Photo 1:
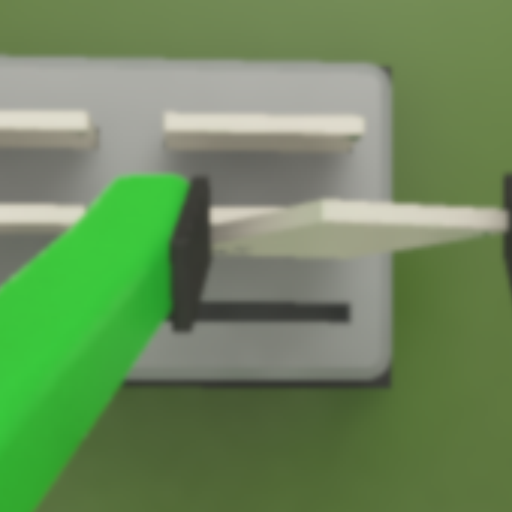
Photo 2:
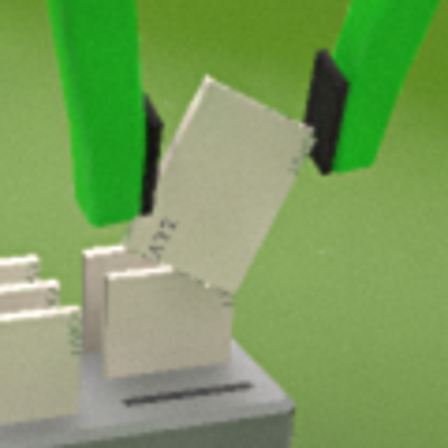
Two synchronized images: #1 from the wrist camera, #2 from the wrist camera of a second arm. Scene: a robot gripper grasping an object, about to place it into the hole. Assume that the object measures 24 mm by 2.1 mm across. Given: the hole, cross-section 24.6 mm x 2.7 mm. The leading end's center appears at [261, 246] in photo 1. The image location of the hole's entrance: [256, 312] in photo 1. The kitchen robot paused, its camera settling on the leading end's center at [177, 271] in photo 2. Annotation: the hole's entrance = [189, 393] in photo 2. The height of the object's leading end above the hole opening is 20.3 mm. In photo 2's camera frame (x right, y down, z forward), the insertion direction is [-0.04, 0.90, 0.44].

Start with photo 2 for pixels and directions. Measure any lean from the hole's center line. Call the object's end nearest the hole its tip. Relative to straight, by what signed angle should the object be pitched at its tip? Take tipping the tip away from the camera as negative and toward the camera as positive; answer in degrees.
-16°
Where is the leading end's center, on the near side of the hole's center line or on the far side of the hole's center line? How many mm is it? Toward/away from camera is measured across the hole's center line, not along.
Far side, 6.7 mm
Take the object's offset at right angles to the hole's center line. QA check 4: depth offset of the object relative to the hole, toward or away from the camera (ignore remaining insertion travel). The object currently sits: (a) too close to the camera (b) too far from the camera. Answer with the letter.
b
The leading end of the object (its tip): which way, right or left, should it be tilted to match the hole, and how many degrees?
Right, 24°
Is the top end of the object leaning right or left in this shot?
Right.
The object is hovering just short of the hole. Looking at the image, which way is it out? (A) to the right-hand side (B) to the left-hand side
B
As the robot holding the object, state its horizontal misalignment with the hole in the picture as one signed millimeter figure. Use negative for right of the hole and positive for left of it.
+3.3 mm
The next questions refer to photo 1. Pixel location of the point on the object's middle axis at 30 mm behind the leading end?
[411, 218]
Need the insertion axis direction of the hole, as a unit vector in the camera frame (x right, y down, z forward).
[-0.08, 0.16, 0.98]
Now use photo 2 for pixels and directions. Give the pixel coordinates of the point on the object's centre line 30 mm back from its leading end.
[257, 115]
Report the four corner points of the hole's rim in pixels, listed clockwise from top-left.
[121, 399], [250, 381], [256, 387], [126, 406]
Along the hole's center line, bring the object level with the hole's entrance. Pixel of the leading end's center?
[172, 375]
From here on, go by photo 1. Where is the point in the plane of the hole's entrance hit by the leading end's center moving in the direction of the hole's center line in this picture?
[254, 253]
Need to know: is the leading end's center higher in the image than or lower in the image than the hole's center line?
Higher
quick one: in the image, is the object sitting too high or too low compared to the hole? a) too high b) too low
a
